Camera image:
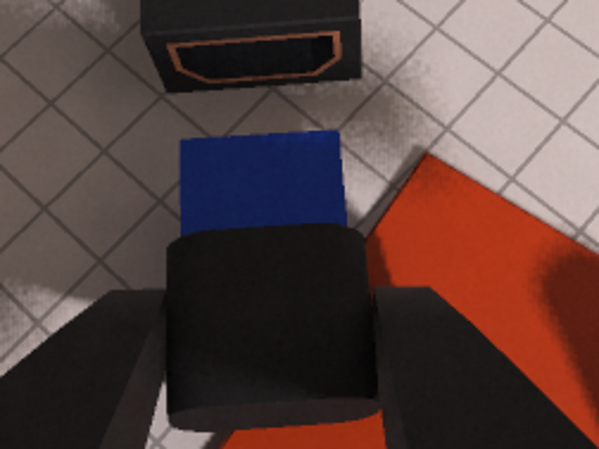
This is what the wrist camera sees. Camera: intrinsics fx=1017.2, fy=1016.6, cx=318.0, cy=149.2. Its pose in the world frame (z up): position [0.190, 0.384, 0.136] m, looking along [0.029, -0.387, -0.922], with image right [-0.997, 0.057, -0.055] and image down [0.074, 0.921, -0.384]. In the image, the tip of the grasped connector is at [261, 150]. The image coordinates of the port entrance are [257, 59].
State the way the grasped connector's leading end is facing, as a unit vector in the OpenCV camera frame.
[-0.07, -0.89, 0.44]
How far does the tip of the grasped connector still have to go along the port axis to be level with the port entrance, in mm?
13.9 mm
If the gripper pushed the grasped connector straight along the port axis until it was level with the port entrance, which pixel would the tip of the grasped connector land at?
[257, 58]
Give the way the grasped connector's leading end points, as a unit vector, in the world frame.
[0.02, -1.00, -0.06]
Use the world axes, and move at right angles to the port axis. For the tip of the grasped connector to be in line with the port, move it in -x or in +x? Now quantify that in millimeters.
0.0 mm
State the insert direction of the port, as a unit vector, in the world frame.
[0.00, -1.00, 0.00]
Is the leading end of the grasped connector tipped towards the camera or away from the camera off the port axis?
away
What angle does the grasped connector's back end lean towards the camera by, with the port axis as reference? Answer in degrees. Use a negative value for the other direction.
4
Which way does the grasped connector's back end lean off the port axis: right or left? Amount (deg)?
right, 1°
